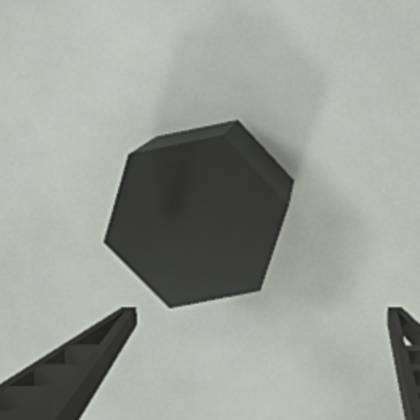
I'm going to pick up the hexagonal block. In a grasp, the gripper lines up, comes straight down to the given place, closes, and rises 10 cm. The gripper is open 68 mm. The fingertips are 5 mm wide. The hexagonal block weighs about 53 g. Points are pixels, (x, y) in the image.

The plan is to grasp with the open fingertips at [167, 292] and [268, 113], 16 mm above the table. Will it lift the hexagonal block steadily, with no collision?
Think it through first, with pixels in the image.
Way in: clear.
The fingers overlap it by 11 mm from their tips.
Width at the pads: 53 mm
Once gripped, the pads press on it about 15° from head-on.
Weight: about 53 g
Center of mass: [205, 209], 3 mm horizontally from the middle of where it's gripped
The pads can hold that.
Answer: Yes.
